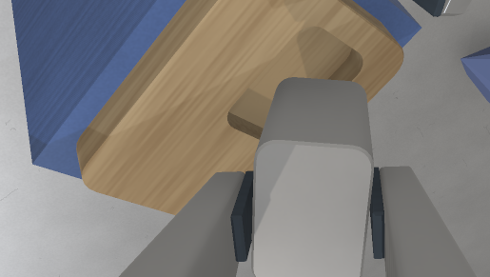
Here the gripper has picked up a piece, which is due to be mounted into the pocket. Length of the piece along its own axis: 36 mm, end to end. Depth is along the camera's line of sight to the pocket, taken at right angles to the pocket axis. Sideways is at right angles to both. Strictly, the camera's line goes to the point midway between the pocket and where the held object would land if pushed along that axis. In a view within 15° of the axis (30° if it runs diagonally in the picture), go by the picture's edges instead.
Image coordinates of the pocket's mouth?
(296, 90)

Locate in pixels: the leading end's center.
(318, 140)

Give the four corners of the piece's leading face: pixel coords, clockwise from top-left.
(278, 77), (366, 83), (354, 198), (273, 192)

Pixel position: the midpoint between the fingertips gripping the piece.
(313, 189)

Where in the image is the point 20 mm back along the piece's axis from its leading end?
(314, 179)

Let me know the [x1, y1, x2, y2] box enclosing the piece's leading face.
[273, 77, 366, 198]

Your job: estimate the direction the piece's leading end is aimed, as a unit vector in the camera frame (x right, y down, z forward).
[0.06, -0.40, 0.92]

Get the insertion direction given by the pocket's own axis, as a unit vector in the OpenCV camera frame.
[-0.36, -0.67, 0.64]

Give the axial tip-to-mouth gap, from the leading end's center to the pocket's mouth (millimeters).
9.1

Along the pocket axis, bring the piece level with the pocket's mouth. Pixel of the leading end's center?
(303, 114)

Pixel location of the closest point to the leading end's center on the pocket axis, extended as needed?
(311, 117)

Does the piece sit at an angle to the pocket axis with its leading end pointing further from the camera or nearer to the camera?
Further

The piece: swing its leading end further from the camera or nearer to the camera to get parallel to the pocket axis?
Nearer

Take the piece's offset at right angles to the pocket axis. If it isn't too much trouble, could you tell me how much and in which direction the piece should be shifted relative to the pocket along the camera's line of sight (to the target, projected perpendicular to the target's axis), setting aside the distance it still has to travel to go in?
7.5 mm toward the camera

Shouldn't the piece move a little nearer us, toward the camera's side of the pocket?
Yes

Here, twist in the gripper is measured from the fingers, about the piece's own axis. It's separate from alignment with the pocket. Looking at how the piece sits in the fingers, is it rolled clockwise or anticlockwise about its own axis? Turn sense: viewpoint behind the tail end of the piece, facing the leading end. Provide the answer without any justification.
Clockwise

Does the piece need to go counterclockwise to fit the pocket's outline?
No

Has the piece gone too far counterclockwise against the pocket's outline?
Yes
